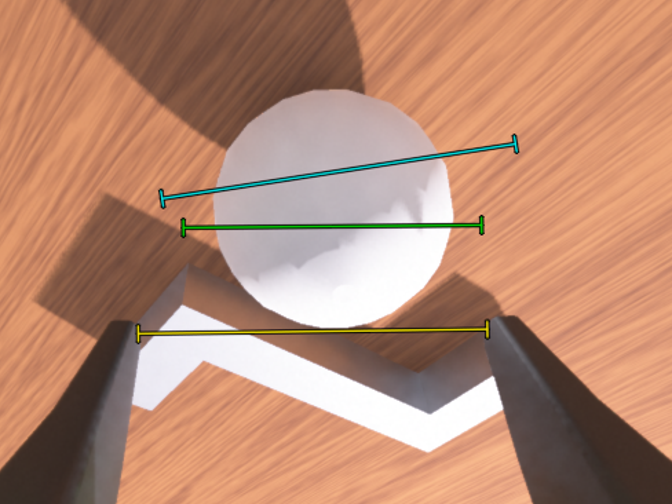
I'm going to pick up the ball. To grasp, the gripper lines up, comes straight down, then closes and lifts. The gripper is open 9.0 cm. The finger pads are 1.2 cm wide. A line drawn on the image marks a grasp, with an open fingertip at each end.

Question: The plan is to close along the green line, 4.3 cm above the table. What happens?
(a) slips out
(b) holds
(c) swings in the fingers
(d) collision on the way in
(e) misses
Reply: b
